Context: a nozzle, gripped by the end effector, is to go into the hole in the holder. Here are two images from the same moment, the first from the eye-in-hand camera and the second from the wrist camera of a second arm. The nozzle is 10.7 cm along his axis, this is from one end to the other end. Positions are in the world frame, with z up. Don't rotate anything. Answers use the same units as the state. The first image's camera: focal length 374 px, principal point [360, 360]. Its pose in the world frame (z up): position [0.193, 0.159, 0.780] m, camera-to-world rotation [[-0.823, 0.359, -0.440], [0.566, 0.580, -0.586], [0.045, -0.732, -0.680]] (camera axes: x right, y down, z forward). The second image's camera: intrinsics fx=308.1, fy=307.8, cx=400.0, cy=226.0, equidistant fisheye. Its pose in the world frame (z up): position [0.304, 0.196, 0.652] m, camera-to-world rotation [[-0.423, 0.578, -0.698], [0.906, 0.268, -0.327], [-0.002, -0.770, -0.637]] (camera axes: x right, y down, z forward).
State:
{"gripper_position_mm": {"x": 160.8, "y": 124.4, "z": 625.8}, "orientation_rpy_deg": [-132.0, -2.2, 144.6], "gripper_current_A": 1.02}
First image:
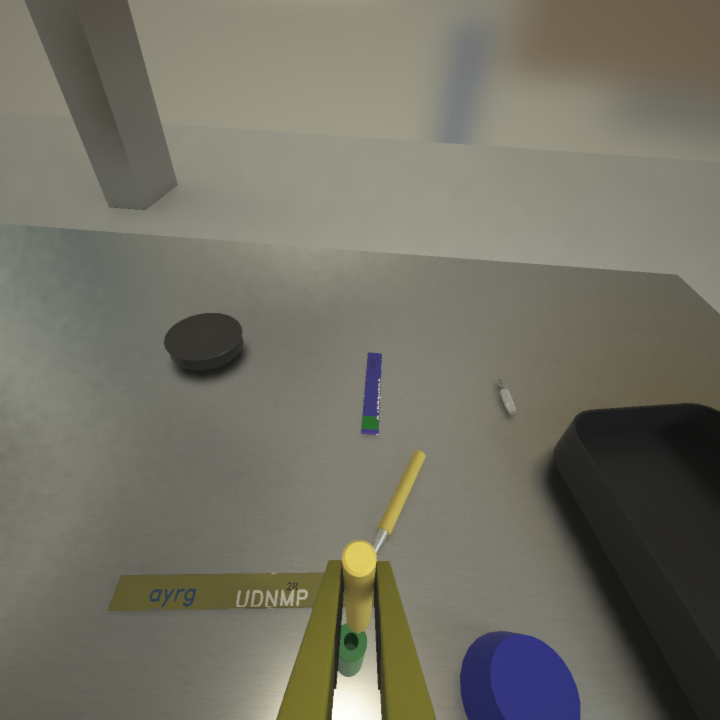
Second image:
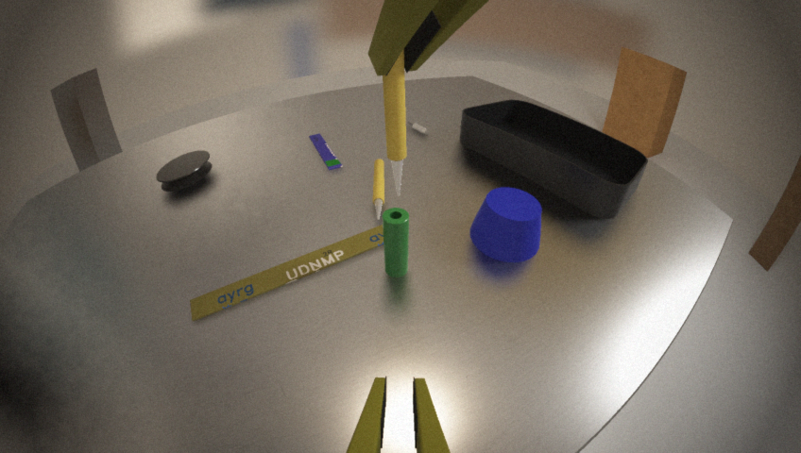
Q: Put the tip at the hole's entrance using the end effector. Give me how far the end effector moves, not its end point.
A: {"x": 3.6, "y": -0.4, "z": -13.3}

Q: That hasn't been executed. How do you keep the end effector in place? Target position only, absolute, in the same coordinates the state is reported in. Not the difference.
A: {"x": 160.8, "y": 124.4, "z": 625.8}

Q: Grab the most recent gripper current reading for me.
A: 1.02 A
